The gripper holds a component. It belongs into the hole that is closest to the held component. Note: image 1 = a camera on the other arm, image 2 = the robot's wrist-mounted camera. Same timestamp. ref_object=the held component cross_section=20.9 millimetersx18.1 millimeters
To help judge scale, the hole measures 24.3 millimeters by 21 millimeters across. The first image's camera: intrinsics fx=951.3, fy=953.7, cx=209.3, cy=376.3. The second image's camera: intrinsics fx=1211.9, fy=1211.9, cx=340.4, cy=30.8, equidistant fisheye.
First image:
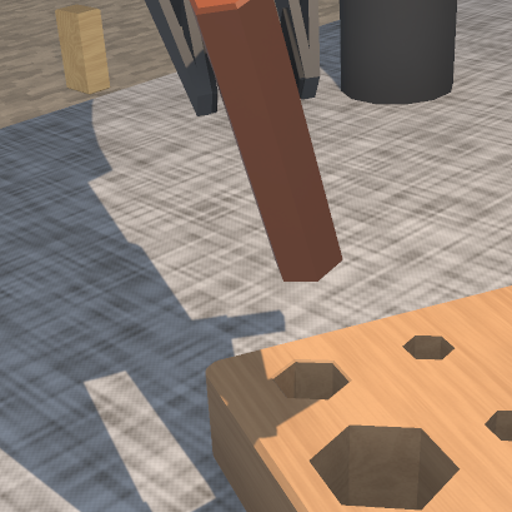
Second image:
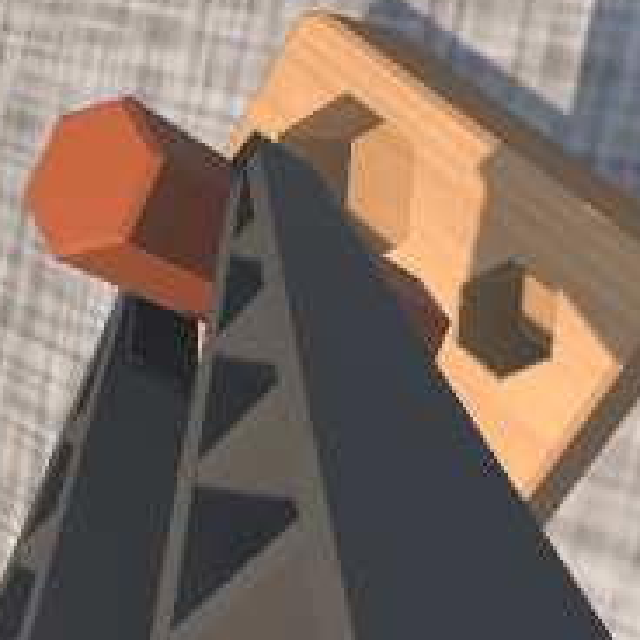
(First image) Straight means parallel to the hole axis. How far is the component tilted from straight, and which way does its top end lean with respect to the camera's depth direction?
12.8 degrees, top end toward the camera
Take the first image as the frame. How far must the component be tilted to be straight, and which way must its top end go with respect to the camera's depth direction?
12.8 degrees, top end away from the camera
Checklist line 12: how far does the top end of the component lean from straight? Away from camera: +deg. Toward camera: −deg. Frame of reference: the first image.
-12.8°
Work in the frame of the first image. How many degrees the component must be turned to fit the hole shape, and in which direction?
11.1° counterclockwise
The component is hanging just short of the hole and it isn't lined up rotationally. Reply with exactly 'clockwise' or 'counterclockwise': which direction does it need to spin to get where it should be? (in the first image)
counterclockwise
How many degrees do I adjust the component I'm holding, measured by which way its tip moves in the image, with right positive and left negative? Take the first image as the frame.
-12.1°
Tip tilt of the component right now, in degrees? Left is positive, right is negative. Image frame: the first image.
-12.1°
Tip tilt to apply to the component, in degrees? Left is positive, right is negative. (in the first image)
+12.1°
